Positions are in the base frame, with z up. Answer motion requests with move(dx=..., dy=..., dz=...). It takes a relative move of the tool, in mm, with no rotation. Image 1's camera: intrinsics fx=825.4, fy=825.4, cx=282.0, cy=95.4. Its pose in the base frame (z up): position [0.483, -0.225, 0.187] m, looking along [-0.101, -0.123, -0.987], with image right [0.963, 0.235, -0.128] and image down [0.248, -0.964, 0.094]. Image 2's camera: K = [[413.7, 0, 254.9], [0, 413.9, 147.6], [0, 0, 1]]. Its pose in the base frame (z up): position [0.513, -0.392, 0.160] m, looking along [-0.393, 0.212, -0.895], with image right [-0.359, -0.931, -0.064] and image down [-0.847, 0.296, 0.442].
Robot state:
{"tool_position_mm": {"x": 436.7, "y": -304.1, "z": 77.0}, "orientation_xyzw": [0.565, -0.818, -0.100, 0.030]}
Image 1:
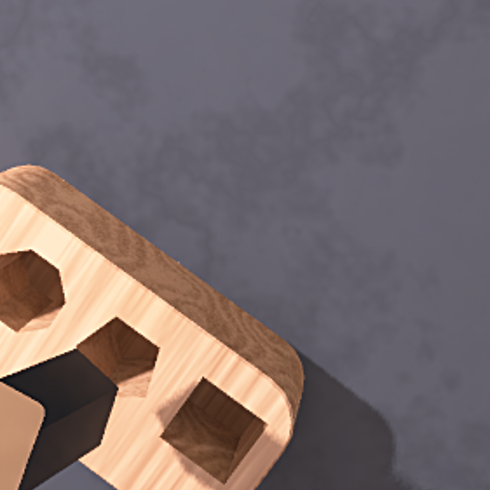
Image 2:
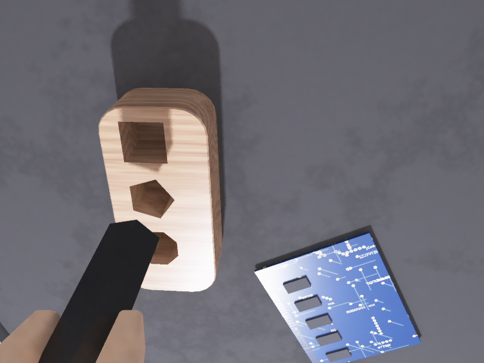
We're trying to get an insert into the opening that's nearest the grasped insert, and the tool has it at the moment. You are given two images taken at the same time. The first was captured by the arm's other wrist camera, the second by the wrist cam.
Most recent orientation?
[0.565, -0.818, -0.100, 0.030]

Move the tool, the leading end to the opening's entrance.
move(dx=1.7, dy=-0.8, dz=-21.1)
